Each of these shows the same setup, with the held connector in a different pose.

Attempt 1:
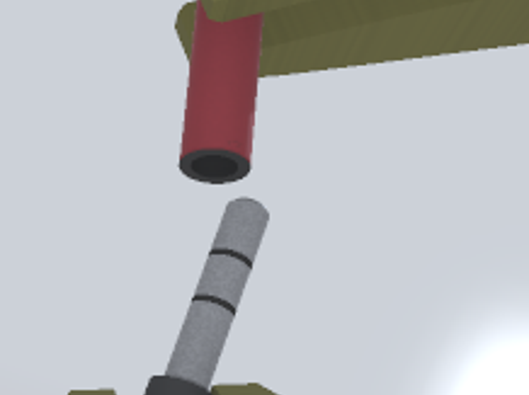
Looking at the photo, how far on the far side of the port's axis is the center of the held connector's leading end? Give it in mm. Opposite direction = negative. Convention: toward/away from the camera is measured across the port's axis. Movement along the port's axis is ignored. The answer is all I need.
5
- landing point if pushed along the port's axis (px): (251, 186)

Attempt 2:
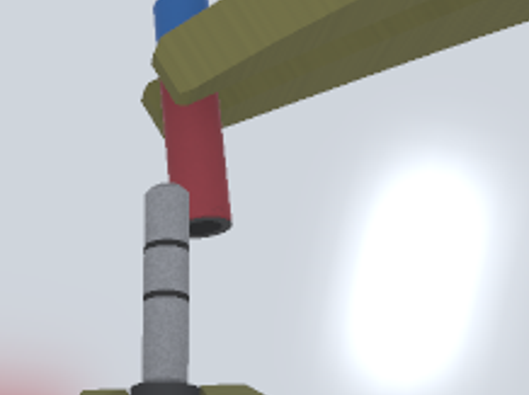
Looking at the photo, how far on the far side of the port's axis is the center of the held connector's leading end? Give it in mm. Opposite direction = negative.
-32
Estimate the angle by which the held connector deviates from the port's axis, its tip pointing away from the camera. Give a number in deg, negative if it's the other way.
1
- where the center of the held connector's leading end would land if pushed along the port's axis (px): (163, 154)

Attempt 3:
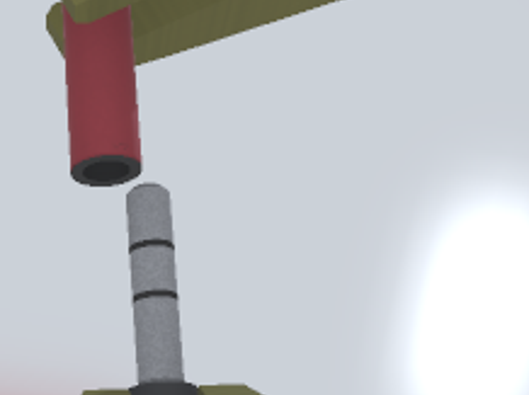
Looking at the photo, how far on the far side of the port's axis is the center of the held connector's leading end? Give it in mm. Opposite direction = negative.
7
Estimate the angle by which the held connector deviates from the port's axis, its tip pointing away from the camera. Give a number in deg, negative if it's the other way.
-1
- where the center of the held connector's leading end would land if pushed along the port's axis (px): (147, 187)

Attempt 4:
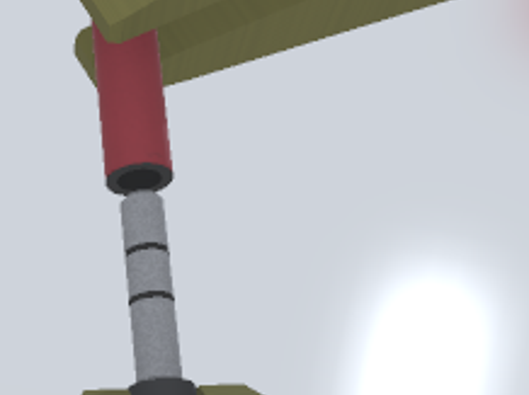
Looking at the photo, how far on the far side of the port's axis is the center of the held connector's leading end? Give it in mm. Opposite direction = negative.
0
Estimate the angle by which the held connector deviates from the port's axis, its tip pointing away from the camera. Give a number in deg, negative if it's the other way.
0
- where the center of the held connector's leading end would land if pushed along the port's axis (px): (139, 179)
